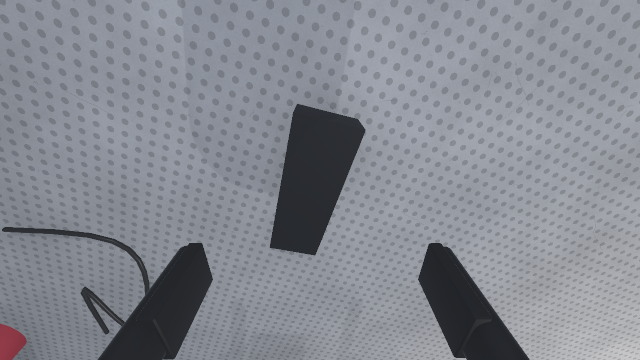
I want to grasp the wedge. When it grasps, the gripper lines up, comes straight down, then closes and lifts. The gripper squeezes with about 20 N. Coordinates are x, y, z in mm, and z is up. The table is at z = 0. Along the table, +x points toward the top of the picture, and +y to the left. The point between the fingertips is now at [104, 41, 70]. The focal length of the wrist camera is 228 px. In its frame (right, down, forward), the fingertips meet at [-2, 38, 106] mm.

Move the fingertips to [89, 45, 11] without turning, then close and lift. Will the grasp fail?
Yes
